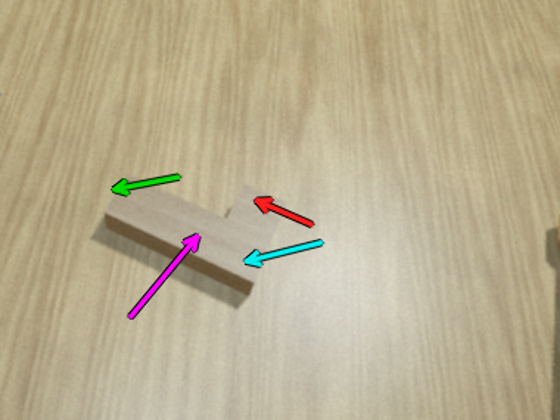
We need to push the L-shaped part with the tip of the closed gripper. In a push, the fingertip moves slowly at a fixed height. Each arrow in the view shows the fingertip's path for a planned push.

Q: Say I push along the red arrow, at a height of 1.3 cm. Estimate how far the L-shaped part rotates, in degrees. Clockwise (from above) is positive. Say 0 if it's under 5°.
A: -16

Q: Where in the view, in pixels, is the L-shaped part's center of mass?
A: [201, 230]

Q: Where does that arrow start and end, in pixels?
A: From [311, 224] to [257, 200]
